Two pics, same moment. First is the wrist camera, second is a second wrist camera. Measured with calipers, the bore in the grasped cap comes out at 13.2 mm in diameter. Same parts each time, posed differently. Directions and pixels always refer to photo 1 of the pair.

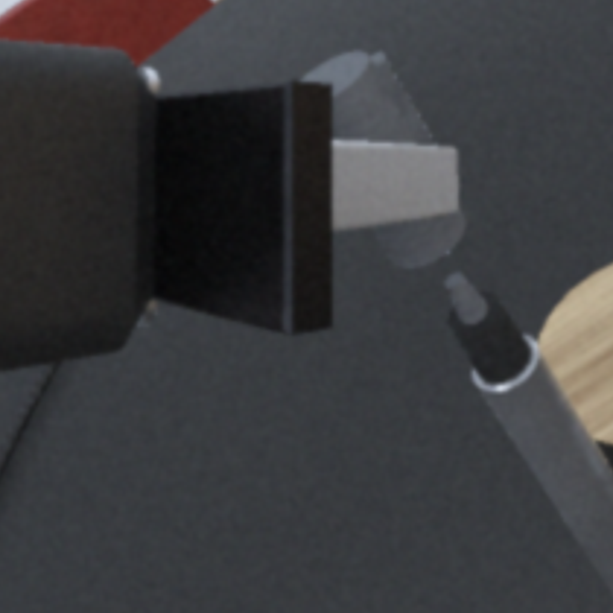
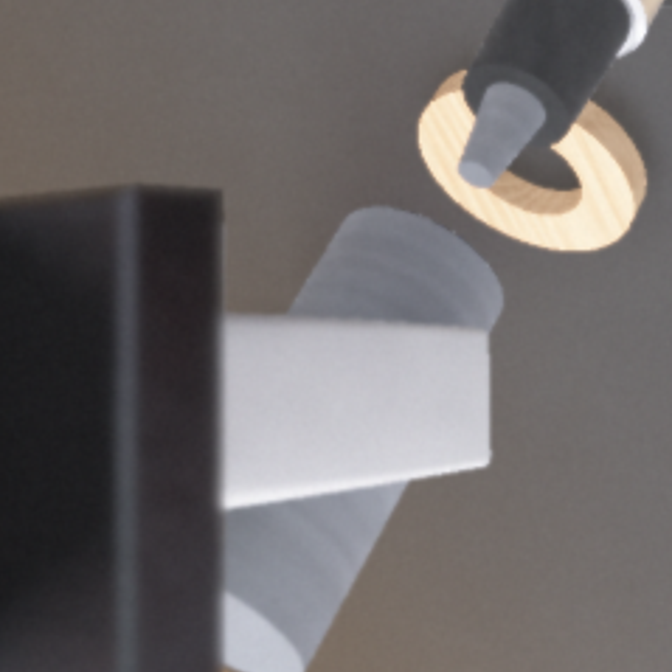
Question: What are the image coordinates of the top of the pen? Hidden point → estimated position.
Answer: (453, 280)

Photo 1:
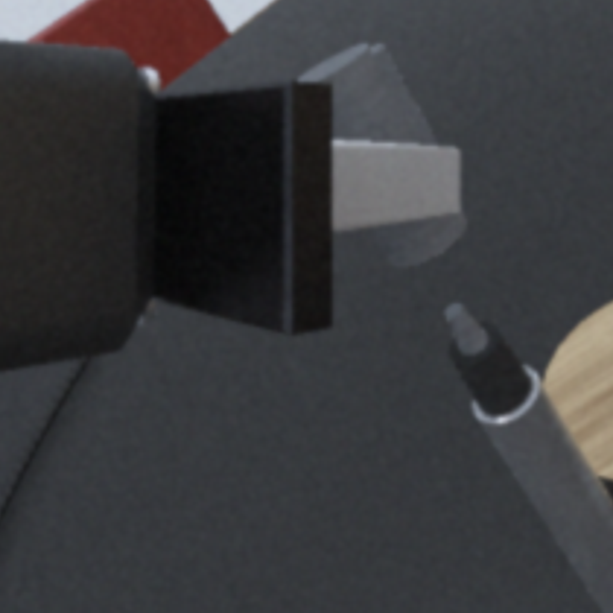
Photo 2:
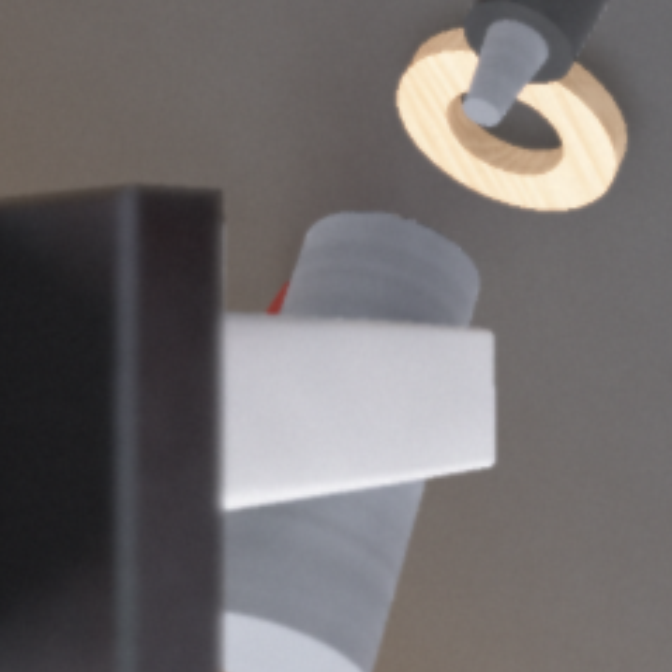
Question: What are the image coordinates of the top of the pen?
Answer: (453, 310)
